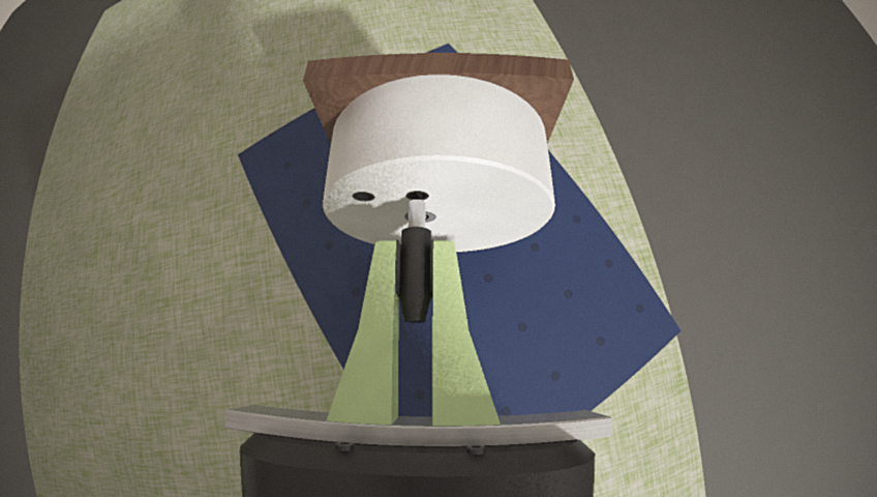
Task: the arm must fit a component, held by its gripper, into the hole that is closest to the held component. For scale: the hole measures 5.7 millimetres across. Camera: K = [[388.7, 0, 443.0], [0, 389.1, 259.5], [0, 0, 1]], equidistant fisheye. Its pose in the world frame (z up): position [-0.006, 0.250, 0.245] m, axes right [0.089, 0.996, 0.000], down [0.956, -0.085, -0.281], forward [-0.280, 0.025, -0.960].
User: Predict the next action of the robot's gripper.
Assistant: It's lined up and straight, so guide it straight in.
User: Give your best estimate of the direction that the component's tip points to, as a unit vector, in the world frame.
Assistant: [-1.00, 0.09, 0.00]
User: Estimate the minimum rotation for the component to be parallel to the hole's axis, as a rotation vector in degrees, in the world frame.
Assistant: [0, 0, 0]
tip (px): (417, 200)
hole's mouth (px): (417, 195)
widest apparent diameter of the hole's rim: 17 px
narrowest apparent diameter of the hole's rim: 7 px
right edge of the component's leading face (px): (423, 201)
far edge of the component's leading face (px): (417, 203)
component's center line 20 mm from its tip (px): (415, 258)
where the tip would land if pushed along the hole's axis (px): (417, 195)
